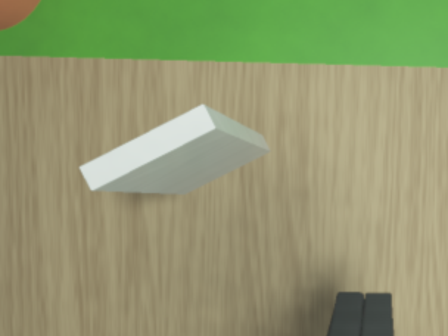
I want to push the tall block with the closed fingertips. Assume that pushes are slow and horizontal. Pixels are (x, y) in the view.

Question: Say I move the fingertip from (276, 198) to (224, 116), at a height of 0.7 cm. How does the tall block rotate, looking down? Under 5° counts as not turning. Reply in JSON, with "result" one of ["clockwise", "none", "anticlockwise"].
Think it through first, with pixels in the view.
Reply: In the view, it goes mostly up.
The center of mass is at (192, 158). Projected to the push's height, it's at (219, 164).
The push's line passes right of the center of mass.
Pushing up, right of the center of mass, turns it counterclockwise.
Answer: {"result": "anticlockwise"}
